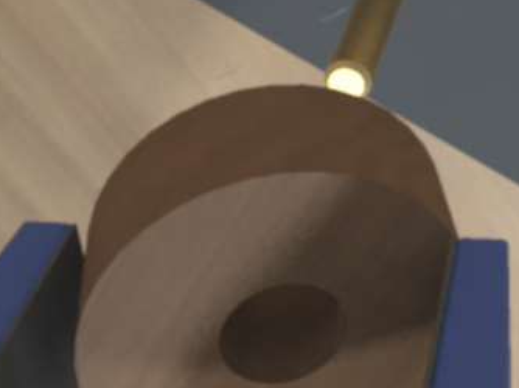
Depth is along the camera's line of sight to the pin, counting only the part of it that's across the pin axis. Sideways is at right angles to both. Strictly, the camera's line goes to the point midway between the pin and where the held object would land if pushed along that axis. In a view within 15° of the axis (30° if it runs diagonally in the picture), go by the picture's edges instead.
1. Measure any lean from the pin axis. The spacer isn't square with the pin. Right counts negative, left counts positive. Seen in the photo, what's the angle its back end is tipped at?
-18°
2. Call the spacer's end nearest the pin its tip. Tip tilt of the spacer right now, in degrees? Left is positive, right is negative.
+18°
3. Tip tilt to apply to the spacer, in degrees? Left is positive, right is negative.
-18°
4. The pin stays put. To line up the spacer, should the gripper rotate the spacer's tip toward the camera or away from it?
Rotate the tip 8° toward the camera.
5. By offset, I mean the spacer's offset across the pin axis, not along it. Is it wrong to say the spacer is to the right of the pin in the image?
Yes
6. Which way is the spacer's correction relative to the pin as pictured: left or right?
Right
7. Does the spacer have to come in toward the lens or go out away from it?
out
